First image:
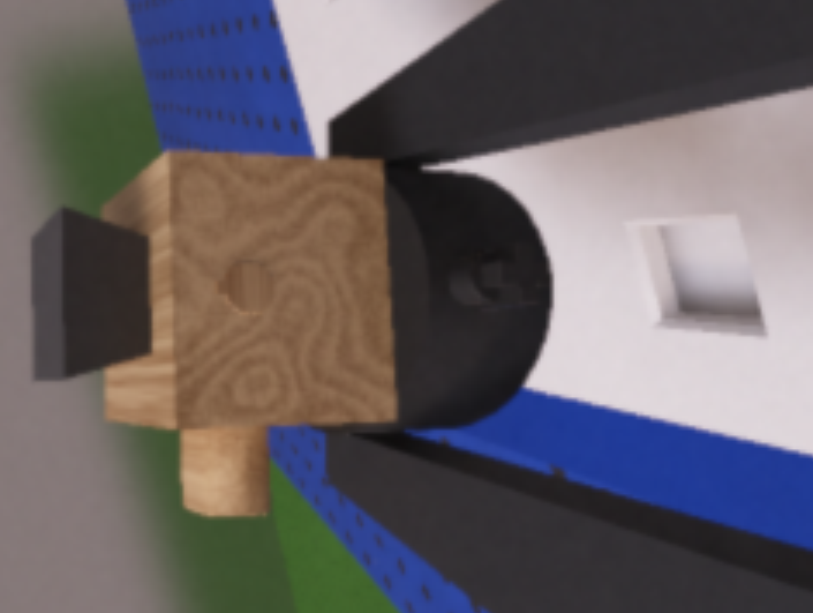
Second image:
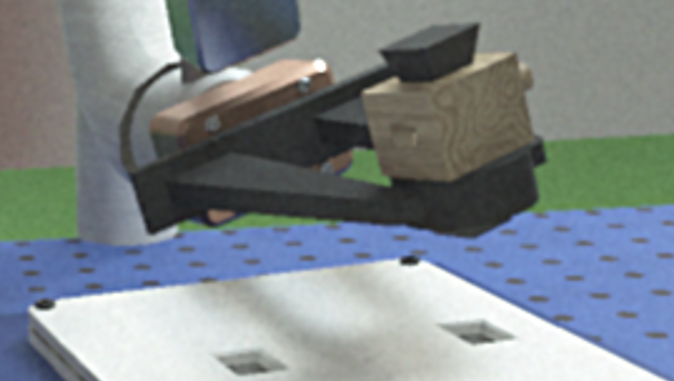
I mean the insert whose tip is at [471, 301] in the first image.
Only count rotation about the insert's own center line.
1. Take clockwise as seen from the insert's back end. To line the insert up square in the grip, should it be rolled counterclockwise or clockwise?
Clockwise
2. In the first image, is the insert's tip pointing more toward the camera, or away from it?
Away
